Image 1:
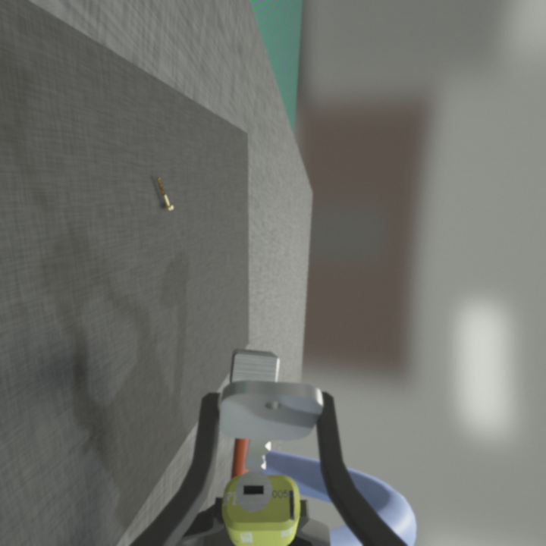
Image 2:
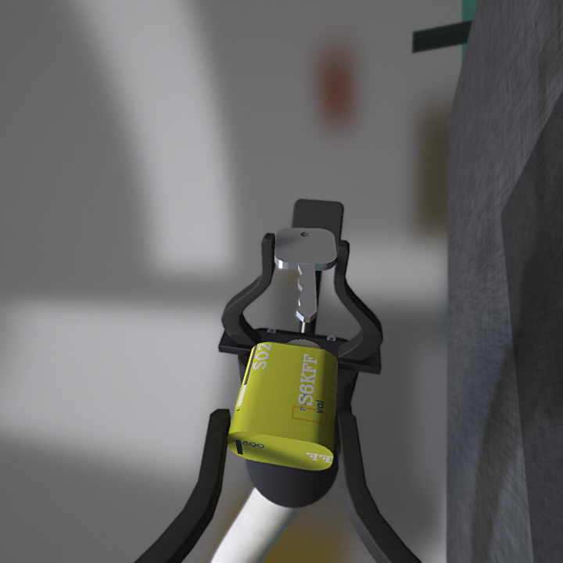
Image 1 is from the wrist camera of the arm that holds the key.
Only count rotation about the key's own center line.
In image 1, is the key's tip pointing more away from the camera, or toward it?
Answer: away
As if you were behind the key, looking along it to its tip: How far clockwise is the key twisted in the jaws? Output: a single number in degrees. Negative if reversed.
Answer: 0
